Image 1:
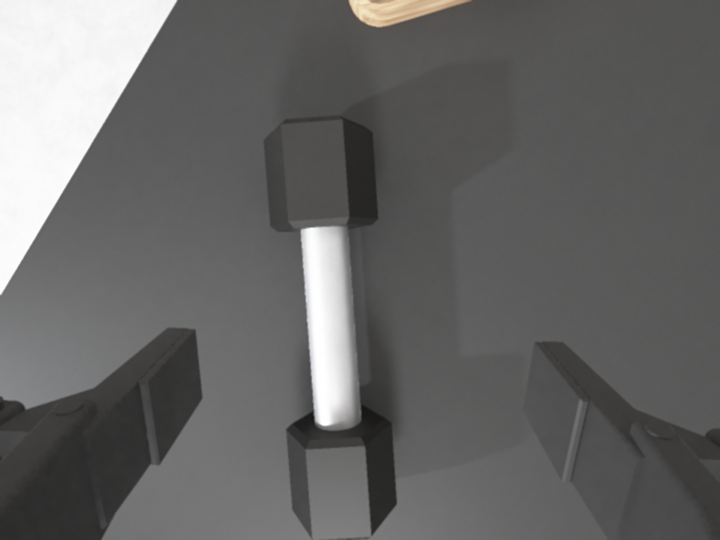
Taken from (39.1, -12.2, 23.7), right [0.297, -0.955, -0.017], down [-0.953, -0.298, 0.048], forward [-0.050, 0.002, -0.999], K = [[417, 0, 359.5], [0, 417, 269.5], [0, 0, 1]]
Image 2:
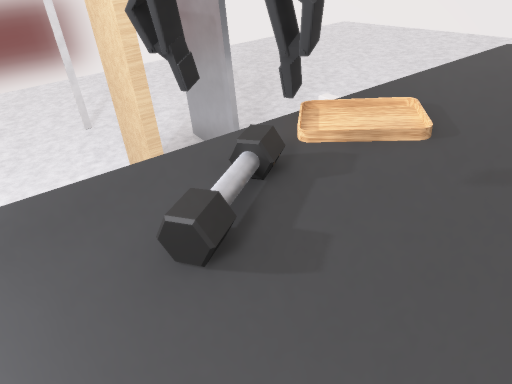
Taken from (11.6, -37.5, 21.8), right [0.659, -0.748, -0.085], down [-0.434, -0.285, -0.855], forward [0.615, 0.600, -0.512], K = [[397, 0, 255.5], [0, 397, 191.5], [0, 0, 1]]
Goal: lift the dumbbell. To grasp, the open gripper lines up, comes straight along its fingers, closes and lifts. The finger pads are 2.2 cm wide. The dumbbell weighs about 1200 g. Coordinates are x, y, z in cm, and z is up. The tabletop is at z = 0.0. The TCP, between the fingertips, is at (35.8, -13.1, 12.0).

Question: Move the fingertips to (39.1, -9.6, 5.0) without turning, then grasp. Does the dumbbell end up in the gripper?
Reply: No.
